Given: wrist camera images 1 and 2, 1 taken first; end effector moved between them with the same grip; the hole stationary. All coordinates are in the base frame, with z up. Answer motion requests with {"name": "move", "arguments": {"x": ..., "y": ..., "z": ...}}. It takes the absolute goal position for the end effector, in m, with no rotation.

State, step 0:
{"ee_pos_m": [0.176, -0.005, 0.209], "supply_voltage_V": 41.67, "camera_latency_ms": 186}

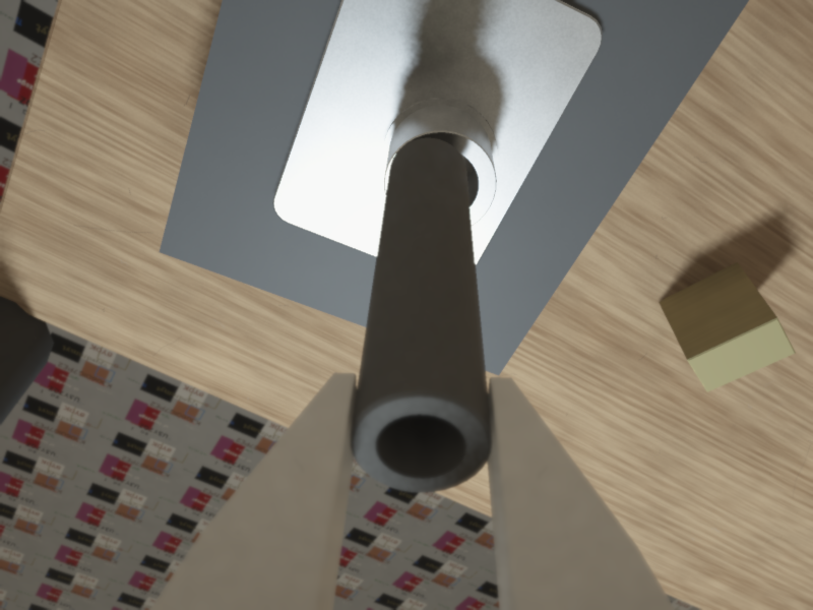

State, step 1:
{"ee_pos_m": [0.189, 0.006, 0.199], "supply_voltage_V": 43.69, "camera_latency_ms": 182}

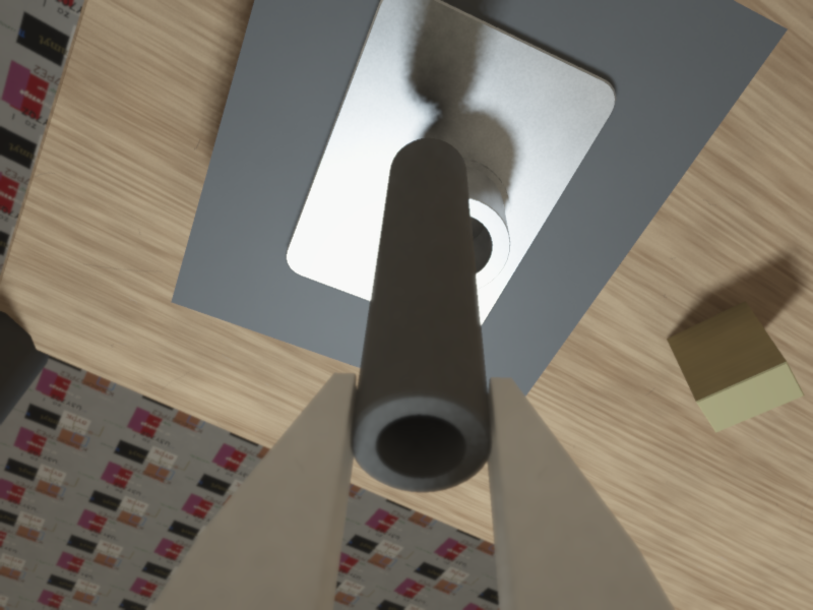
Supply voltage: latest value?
43.69 V
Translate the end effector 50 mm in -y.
{"name": "move", "arguments": {"x": 0.189, "y": -0.044, "z": 0.199}}
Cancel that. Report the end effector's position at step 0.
[0.176, -0.005, 0.209]
